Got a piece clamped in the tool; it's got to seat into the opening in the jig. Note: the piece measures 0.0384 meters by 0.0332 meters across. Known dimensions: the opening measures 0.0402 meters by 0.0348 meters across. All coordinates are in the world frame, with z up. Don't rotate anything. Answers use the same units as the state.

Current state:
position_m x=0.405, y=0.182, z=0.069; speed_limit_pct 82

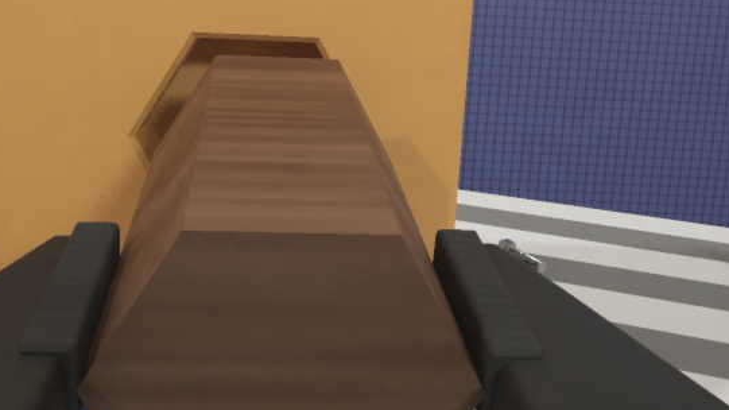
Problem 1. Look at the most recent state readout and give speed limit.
82%
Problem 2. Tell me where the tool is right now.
x=0.405, y=0.182, z=0.069
